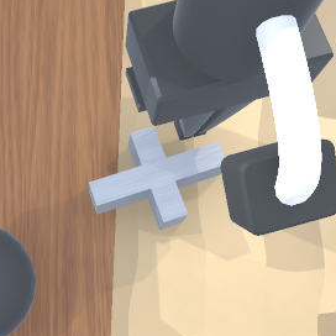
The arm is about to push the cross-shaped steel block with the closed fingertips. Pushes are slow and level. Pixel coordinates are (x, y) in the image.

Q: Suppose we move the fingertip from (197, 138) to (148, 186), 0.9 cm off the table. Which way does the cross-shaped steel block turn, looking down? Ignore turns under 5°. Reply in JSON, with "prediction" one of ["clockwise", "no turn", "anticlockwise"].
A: {"prediction": "no turn"}
